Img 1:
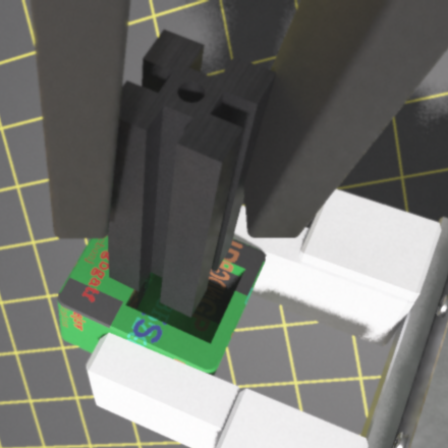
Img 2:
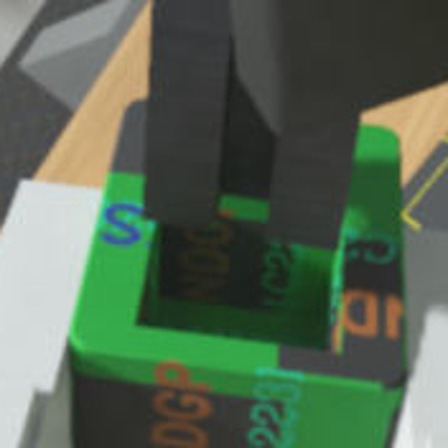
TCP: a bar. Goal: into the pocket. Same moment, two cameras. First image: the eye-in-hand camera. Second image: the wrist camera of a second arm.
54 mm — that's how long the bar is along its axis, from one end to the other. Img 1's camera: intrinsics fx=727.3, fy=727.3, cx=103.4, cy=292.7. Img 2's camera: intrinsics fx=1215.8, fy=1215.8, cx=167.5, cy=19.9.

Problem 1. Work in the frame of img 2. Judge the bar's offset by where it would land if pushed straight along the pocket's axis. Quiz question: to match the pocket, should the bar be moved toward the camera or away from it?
Toward it

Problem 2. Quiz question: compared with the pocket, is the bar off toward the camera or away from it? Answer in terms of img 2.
Away from it

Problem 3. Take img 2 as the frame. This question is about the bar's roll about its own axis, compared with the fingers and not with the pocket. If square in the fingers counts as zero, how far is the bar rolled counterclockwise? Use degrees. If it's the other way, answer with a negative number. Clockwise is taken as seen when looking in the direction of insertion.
-31

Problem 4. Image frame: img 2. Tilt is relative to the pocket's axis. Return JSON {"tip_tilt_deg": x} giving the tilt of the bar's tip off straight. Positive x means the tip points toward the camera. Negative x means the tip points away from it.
{"tip_tilt_deg": 3}

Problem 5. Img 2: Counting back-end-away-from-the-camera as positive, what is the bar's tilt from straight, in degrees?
3 degrees

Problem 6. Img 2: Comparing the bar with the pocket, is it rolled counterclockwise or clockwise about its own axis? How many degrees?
3 degrees clockwise
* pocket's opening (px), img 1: (186, 286)
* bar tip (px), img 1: (170, 261)
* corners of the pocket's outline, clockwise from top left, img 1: (163, 233), (245, 269), (210, 344), (125, 305)
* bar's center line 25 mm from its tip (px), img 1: (178, 197)
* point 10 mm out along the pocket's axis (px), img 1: (191, 266)
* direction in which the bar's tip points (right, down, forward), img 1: [0.02, 0.45, 0.89]
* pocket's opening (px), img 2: (245, 261)
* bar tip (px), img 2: (252, 171)
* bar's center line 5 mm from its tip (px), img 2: (255, 135)
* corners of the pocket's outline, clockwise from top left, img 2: (162, 182), (344, 204), (341, 353), (134, 326)
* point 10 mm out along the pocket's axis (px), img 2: (252, 195)
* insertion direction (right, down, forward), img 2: [-0.04, 0.80, 0.60]
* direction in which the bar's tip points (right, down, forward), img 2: [-0.04, 0.83, 0.56]
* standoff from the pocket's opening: 9 mm
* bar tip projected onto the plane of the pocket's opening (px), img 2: (245, 229)
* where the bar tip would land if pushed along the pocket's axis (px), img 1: (166, 279)

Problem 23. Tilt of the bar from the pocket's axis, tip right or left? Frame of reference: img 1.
right

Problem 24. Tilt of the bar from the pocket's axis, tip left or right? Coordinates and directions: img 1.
right
